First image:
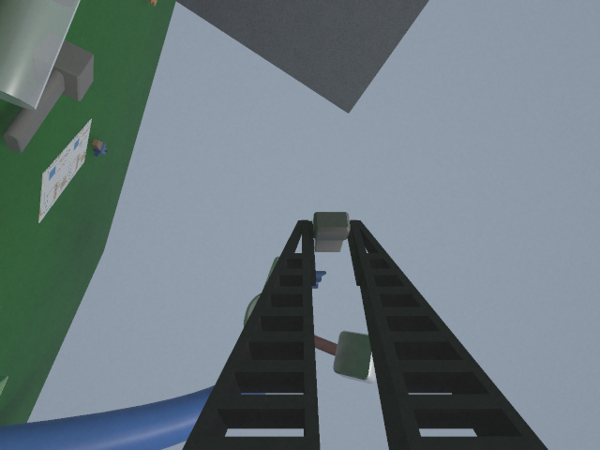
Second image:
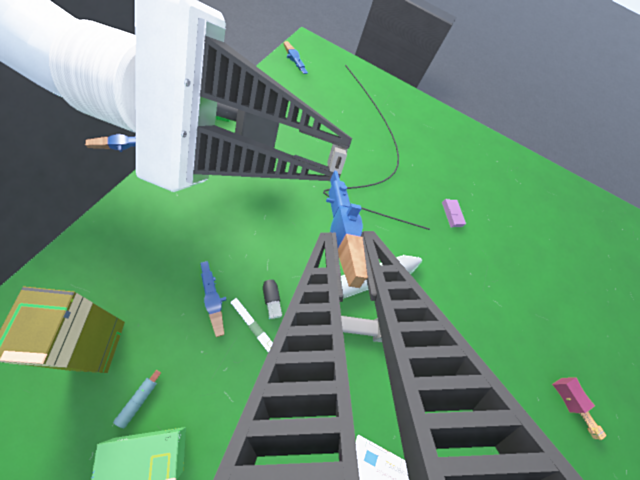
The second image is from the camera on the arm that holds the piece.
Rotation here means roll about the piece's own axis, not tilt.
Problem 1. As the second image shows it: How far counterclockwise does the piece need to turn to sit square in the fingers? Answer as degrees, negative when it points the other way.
20.4
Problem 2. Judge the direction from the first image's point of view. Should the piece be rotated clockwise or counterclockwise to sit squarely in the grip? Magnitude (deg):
Clockwise, 20.4 deg
